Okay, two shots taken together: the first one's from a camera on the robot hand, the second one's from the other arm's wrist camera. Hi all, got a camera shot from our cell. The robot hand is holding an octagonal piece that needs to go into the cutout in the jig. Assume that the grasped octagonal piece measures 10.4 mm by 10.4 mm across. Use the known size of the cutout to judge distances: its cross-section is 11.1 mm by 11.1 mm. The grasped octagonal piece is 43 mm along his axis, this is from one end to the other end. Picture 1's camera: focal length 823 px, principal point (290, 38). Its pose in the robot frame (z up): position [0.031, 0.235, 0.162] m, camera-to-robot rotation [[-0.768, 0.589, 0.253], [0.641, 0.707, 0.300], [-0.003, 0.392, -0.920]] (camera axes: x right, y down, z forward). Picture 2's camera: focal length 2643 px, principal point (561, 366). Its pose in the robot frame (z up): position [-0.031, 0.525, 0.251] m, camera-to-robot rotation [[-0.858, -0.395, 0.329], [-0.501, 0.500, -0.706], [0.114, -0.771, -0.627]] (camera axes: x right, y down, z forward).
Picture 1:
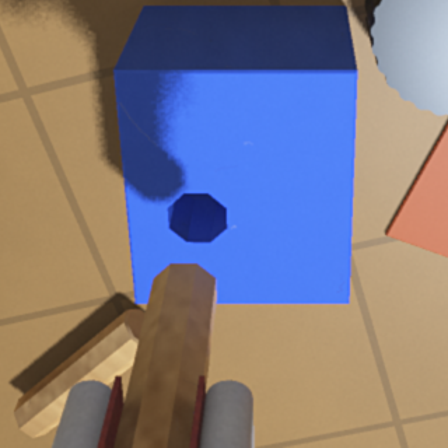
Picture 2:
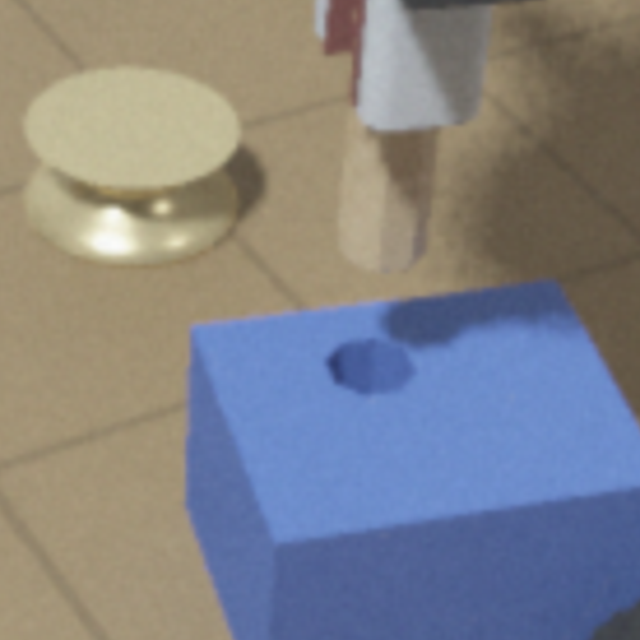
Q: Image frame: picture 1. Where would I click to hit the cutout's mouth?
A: (197, 218)
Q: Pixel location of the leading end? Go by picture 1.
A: (185, 286)
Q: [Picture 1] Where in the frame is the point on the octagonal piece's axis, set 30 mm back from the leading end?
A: (159, 435)
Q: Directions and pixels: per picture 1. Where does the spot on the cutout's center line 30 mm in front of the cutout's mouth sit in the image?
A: (177, 333)
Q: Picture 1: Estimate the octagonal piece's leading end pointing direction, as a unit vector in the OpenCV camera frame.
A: [0.00, -0.39, 0.92]
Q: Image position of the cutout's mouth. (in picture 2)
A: (370, 366)
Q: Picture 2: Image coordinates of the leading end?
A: (381, 249)
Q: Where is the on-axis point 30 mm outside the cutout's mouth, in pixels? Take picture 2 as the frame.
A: (387, 179)
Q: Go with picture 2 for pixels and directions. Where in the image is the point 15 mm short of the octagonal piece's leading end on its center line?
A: (390, 152)
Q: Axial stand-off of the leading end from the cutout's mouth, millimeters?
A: 19.1 mm
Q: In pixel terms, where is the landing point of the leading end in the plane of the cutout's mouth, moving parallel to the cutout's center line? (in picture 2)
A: (370, 367)
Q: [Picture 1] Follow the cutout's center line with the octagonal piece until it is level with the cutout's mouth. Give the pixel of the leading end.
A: (197, 218)
